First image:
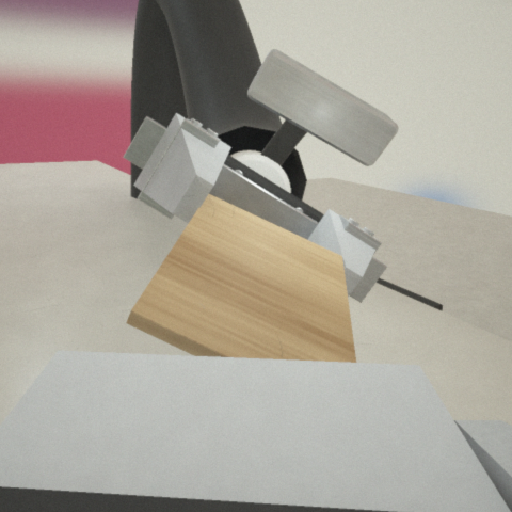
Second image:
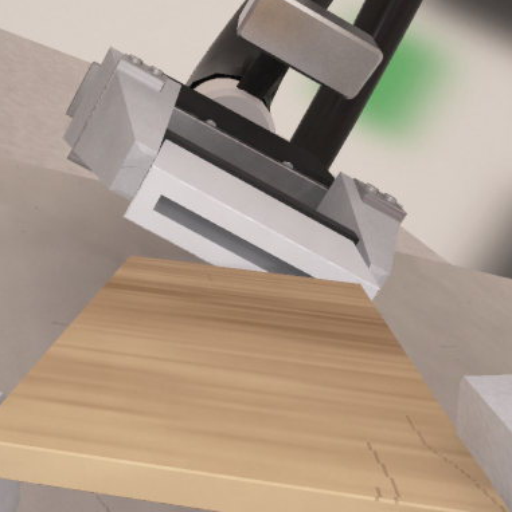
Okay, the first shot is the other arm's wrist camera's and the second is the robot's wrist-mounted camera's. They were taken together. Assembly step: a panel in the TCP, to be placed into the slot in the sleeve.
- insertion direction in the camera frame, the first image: [-0.07, 0.24, -0.97]
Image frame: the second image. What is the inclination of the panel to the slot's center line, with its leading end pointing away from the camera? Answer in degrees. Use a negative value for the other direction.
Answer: +9.8
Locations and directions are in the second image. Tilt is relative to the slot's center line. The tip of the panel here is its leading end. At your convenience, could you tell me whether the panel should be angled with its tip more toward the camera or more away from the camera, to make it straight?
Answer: Toward
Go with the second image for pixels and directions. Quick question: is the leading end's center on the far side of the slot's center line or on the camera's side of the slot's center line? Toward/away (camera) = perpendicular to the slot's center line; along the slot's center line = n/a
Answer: far side
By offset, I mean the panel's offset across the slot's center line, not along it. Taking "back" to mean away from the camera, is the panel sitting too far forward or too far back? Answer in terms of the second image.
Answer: too far back
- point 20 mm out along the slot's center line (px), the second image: (256, 291)
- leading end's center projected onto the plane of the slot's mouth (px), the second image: (241, 258)
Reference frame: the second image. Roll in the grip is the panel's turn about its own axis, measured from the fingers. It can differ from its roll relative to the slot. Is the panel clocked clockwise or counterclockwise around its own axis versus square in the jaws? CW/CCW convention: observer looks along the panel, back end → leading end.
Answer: clockwise
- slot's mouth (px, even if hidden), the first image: (233, 393)
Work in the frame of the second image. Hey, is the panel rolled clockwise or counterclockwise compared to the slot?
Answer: counterclockwise
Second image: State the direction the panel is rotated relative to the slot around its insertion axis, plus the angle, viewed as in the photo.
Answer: counterclockwise, 23.7°
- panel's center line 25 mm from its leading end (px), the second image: (241, 315)
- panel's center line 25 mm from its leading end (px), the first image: (257, 305)
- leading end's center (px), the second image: (242, 277)
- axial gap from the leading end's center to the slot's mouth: 10.2 mm
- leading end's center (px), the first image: (243, 372)
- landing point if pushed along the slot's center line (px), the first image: (242, 405)
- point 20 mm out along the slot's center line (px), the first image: (237, 336)
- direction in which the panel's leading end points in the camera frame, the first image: [-0.19, 0.36, -0.91]
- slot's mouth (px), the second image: (252, 253)
